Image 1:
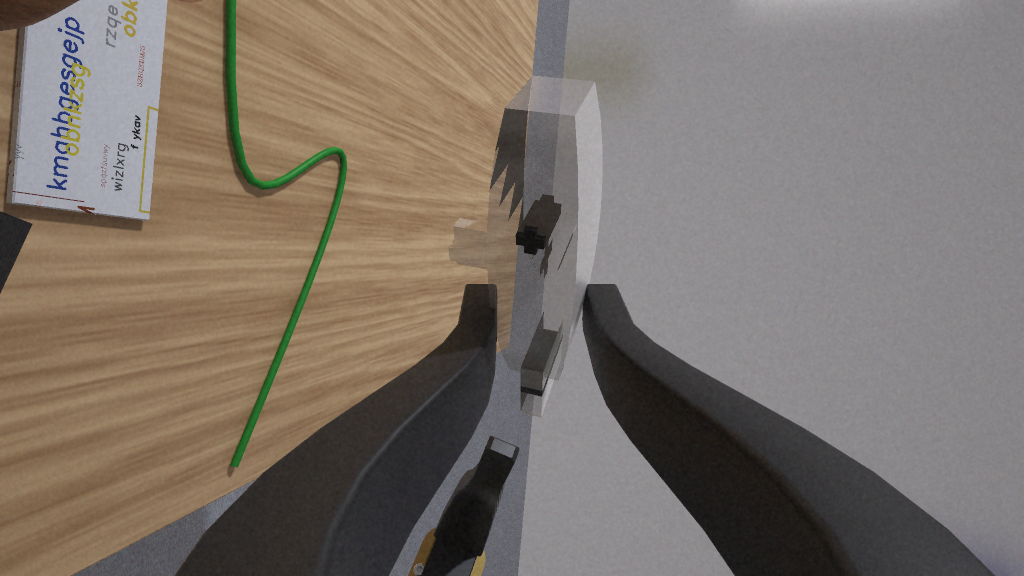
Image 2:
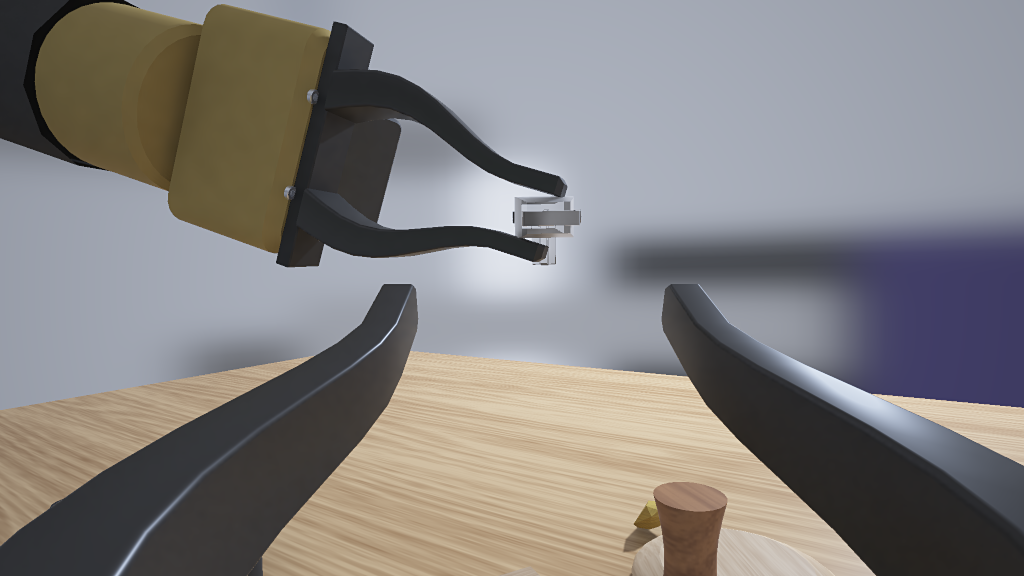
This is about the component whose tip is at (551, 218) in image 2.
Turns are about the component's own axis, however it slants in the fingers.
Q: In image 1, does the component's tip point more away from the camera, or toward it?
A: Away
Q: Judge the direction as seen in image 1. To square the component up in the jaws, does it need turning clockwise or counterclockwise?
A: Counterclockwise
